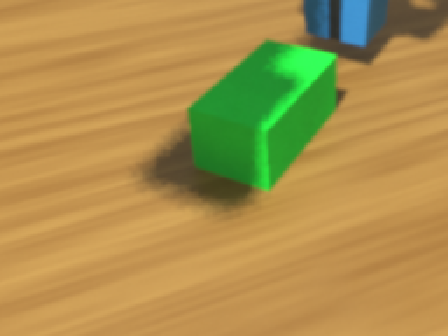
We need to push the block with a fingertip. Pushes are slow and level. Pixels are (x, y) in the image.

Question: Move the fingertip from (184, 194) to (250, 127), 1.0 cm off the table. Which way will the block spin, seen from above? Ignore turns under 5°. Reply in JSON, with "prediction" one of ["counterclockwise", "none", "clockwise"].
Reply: {"prediction": "none"}
